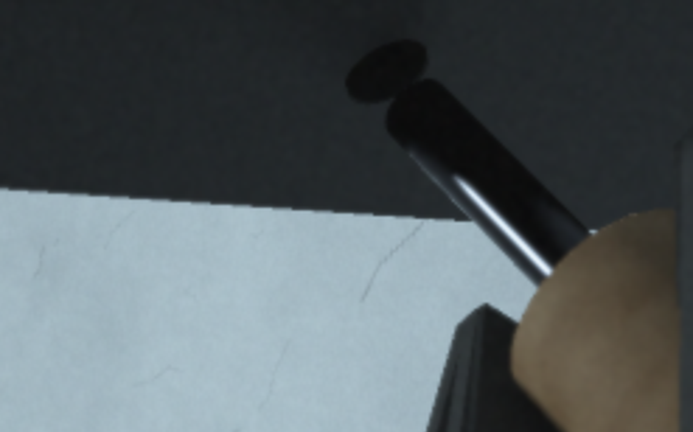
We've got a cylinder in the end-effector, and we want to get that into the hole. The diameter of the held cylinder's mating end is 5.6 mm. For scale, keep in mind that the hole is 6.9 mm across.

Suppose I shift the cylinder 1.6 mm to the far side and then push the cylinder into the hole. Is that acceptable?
Not yet. That move goes the wrong way. Swing the cylinder's back end 11° left and 9° to the far side, pivoting on its tip. Shift the cylinder 1.6 mm to the near side. Then guide it straight in.
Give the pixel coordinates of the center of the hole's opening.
(387, 72)
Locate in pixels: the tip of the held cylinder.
(415, 109)
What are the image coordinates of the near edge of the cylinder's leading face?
(403, 89)
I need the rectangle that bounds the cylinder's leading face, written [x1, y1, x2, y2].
[385, 78, 446, 139]
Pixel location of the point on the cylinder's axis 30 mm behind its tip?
(657, 354)
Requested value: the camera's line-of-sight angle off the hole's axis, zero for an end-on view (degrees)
57°
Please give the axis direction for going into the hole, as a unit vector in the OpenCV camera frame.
[-0.48, -0.80, 0.36]
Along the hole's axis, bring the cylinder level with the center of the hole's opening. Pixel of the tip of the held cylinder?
(398, 79)
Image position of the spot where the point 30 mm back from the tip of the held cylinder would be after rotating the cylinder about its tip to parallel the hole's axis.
(600, 426)
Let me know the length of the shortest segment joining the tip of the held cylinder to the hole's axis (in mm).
1.6 mm
